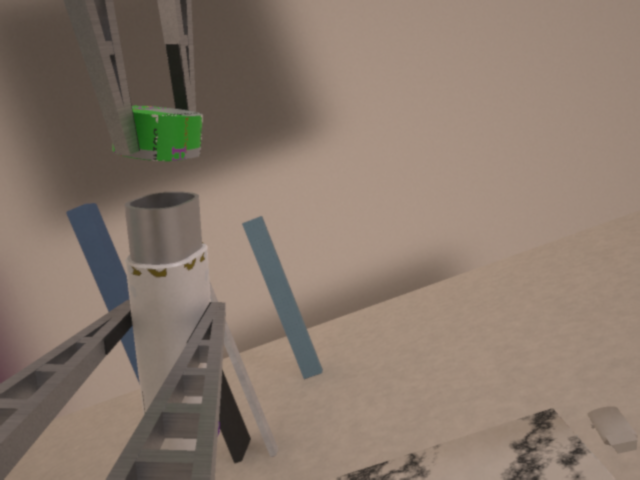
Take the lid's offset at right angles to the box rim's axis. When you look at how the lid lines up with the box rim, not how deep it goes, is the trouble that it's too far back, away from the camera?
Yes
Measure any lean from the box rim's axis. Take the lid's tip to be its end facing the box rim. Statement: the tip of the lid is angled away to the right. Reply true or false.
false
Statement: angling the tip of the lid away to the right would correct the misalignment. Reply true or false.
true
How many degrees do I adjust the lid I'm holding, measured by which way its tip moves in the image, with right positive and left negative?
7°
